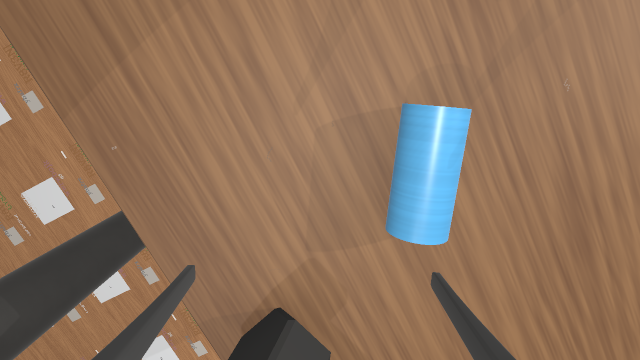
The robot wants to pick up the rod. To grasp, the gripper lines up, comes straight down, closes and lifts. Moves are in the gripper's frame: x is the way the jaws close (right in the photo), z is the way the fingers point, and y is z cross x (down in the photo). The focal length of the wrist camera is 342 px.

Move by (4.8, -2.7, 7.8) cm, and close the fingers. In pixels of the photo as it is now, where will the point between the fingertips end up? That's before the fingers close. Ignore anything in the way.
(398, 168)

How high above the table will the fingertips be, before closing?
0.9 cm

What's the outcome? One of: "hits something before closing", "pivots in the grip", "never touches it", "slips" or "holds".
holds
